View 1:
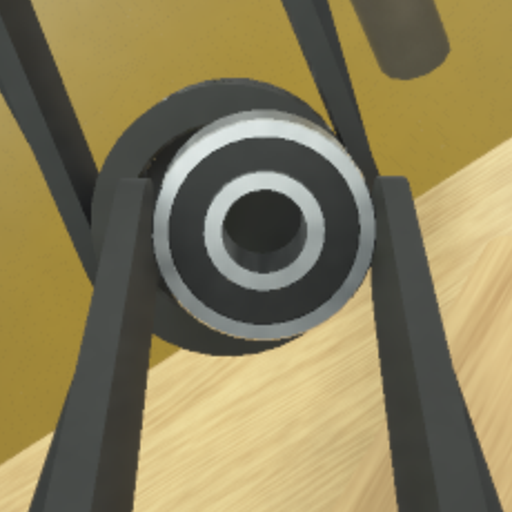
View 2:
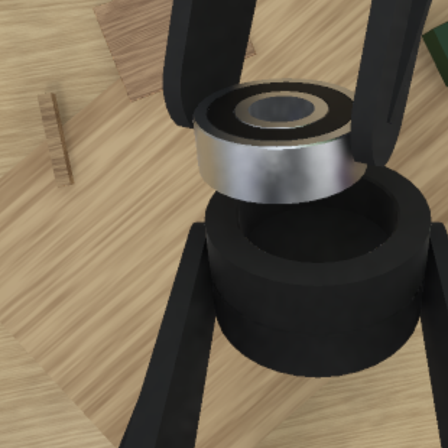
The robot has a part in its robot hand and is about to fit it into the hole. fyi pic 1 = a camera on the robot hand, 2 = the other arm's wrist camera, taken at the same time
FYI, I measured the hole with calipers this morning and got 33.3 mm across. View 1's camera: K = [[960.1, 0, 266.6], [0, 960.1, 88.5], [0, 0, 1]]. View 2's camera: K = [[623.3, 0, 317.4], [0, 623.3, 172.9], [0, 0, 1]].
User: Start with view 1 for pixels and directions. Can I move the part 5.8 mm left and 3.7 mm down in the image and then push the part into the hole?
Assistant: Not yet. Swing the part's back end 3 degrees up in the image, pivoting on its leading end. Then make that move, and push it straight in.
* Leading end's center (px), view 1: [262, 214]
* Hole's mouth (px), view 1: [228, 221]
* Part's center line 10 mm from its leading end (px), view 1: [264, 230]
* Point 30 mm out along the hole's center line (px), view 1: [220, 263]
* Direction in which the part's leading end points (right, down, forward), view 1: [-0.03, -0.10, 0.99]
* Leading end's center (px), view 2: [283, 159]
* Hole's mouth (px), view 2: [317, 209]
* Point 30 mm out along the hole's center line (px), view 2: [317, 75]
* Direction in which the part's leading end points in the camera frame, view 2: [0.01, 0.87, 0.48]
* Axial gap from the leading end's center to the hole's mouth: 12.8 mm
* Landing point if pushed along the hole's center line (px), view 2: [285, 212]
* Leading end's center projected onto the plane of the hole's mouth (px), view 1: [262, 200]

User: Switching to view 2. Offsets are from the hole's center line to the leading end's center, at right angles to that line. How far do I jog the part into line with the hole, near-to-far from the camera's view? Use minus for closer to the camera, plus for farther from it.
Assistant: +1.0 mm

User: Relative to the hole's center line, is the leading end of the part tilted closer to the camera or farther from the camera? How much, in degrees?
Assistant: 3 degrees closer
